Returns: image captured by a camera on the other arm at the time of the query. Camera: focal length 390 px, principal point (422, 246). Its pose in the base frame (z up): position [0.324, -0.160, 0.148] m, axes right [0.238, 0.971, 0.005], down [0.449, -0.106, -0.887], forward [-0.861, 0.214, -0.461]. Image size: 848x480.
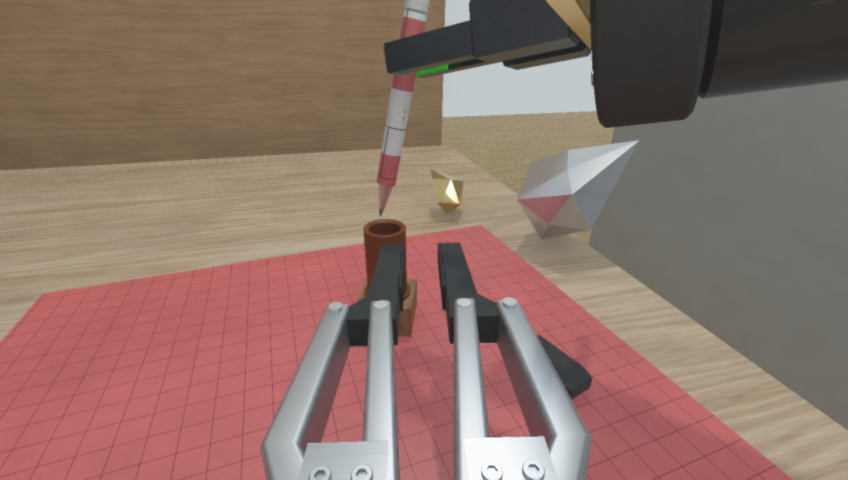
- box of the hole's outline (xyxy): [368, 220, 400, 233]
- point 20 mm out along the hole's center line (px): (383, 191)
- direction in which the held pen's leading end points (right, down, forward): [-0.21, 0.88, 0.43]
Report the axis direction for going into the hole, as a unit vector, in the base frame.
[0.00, 0.00, -1.00]
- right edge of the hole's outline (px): (400, 226)
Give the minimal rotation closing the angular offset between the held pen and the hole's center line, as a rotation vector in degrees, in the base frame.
[12, -2, 0]
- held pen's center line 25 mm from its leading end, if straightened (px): (378, 169)
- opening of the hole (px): (384, 227)
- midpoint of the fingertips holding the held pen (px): (402, 62)
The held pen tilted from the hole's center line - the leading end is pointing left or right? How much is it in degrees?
12 deg left
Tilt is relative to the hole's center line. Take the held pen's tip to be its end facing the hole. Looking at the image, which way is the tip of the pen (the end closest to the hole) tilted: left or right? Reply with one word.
left
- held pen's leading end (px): (380, 215)
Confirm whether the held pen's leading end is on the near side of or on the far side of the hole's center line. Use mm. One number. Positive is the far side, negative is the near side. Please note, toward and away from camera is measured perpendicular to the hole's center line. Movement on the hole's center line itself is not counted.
-1.0
